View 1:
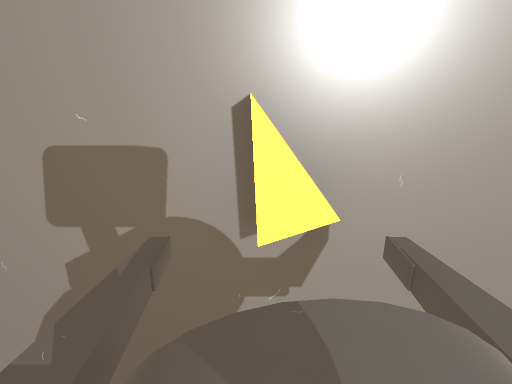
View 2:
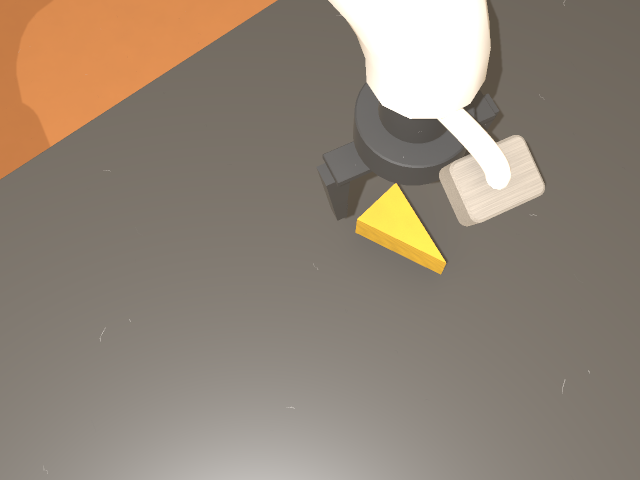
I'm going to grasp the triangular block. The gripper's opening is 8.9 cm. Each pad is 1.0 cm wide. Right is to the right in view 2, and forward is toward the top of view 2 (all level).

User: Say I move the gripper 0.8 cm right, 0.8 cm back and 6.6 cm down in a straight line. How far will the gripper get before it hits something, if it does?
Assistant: About 5.5 cm
